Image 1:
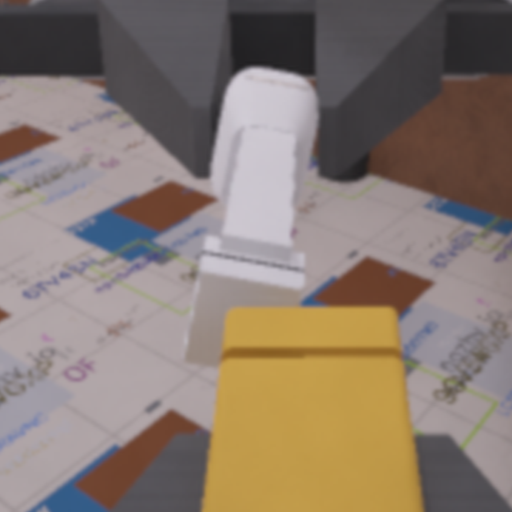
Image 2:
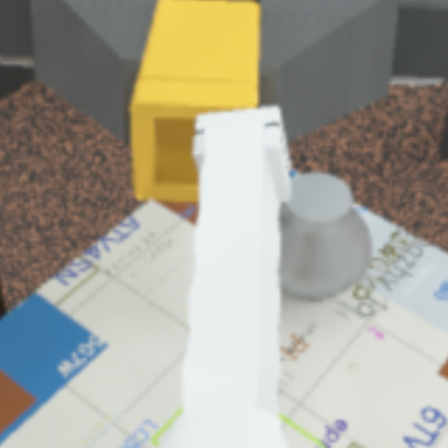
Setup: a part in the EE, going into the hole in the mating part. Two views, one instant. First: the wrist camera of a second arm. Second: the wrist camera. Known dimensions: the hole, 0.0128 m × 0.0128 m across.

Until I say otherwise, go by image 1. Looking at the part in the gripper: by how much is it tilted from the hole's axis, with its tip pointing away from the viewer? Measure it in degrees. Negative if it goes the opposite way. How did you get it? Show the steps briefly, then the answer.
Tip at (241, 326)
50 mm back along its center line: (261, 170)
If it were straight, that would be at (261, 115)
The difference has a component of 51.4 px away from the viewer
At about 5.06 px/mm, that's 51.4 / 5.06 = 10.2 mm
Its back end leans asin(10.2 / 50) = 12° that way, so its tip points toward the viewer
Final answer: -12

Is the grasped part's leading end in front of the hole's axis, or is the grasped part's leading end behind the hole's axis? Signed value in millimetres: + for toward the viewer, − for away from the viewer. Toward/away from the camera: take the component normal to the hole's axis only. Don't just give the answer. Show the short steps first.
Image 1: tip at (241, 326), hole at (311, 371)
Image 2: tip at (245, 137), hole at (193, 155)
Let g be the gap along the axis, d the offset away from image 1's camera, and s the offset to the right in image 1
s ≈ -8.5 mm
In image 1 it looks 5.0 mm out along the axis: 0.7 g - 0.71 d - 0.04 s = 5.0
In image 2 it looks -3.8 mm out along the axis: 0.58 g + 0.81 d + 0.12 s = -3.8
Solving: g = 1.8 mm, d = -4.7 mm
Final answer: 4.7

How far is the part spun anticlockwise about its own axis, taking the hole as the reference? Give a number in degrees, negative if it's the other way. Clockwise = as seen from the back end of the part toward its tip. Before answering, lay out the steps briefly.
Across its tip, its midline runs from (192, 317) to (291, 335)
Matched to the hole, that would run from (191, 326) to (292, 325)
So it's rolled about 12° anticlockwise
Final answer: 12

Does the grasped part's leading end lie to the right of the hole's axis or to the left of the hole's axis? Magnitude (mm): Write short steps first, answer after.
Tip at (241, 326), hole at (311, 371)
Gap along the axis ≈ 1.8 mm
Pushed straight in, it lands at (240, 337)
Its miss has a component of 72.3 px to the left
Scale that way ≈ 8.55 px/mm
Offset = 72.3 / 8.55 = 8.5 mm
Final answer: Left, 8.5 mm

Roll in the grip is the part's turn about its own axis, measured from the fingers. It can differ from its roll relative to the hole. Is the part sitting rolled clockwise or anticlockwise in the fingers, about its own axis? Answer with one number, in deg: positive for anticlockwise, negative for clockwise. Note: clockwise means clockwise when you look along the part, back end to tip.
12

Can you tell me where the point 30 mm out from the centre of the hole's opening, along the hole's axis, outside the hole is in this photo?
(310, 218)

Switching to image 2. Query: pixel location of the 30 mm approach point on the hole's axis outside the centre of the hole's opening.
(175, 285)

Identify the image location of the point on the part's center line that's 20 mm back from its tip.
(240, 239)

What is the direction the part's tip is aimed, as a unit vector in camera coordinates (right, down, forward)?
[0.00, -0.69, 0.72]

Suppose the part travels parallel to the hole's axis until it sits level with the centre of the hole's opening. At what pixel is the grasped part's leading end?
(245, 131)
